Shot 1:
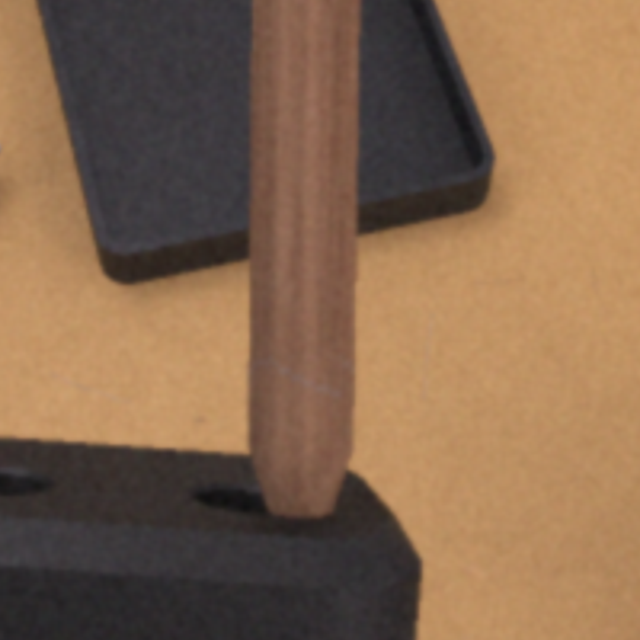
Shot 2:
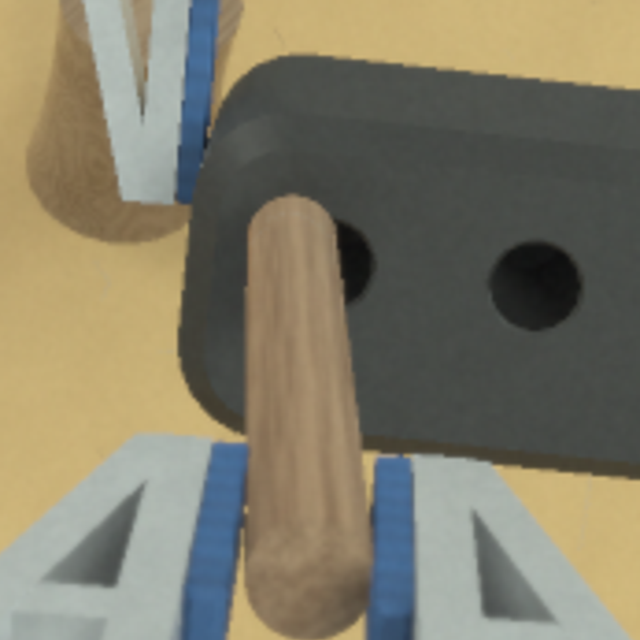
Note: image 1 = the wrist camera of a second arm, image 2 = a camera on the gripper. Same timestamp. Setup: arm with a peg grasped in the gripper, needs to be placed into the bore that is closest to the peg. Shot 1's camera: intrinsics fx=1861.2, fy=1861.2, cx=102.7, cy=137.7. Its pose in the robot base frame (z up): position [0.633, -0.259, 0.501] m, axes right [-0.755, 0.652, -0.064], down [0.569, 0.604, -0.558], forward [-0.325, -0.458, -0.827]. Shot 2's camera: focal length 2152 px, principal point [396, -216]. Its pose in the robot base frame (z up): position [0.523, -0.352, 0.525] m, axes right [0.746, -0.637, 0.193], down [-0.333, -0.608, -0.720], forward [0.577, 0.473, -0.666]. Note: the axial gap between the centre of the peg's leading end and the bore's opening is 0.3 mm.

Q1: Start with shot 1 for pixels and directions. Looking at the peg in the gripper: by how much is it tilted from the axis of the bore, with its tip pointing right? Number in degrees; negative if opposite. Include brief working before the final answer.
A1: Tip at [299, 509]
30 mm back along its center line: [305, 24]
If it were straight, that would be at [337, 25]
The difference has a component of 32.0 px left
At about 16.46 px/mm, that's 32.0 / 16.46 = 1.9 mm
Its rear end leans asin(1.9 / 30) = 4° that way, so its tip points right
So: 4
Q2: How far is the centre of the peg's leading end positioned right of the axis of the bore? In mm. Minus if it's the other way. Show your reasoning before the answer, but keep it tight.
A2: Tip at [299, 509], bore at [246, 497]
Gap along the axis ≈ 0.3 mm
Pushed straight in, it lands at [299, 514]
Its miss has a component of 54.6 px right
Scale that way ≈ 16.01 px/mm
Offset = 54.6 / 16.01 = 3.4 mm
So: 3.4
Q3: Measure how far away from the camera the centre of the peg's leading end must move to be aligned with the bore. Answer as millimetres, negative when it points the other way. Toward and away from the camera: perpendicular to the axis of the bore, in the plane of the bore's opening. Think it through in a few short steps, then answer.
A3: Shot 1: tip at [299, 509], bore at [246, 497]
Shot 2: tip at [290, 222], bore at [327, 266]
Let g be the gap along the axis, d the offset away from shot 1's camera, and s the offset to the right in shot 1
s ≈ 3.4 mm
In shot 1 it looks -0.4 mm out along the axis: 0.97 g + 0.24 d = -0.4
In shot 2 it looks -3.0 mm out along the axis: 0.31 g + 0.94 d - 0.12 s = -3.0
Solving: g = 0.3 mm, d = -2.9 mm
So: 2.9
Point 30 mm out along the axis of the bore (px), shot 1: [281, 26]
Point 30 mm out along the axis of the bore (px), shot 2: [313, 418]
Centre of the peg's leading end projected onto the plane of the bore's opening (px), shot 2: [290, 221]
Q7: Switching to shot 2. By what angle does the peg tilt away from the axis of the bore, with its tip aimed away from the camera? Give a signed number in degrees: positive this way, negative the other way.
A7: -1
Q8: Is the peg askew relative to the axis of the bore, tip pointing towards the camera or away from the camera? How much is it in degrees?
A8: Towards, 1°
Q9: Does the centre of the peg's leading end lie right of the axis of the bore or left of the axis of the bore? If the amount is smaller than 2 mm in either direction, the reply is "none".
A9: Left
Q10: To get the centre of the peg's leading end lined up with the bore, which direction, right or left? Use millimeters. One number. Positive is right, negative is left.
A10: 3.1
